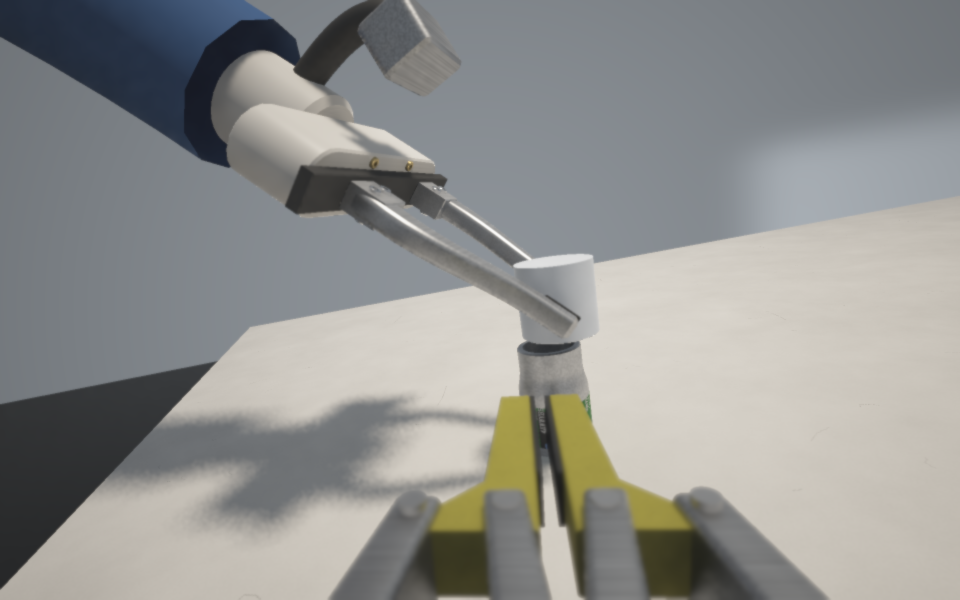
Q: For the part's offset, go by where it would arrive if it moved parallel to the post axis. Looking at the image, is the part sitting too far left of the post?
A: No
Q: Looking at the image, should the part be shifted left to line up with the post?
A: Yes
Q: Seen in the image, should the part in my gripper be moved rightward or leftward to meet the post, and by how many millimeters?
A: Leftward, 6.0 mm
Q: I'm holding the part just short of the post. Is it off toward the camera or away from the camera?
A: It's off toward the camera.
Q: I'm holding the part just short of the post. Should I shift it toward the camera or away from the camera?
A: I should shift it away from the camera.
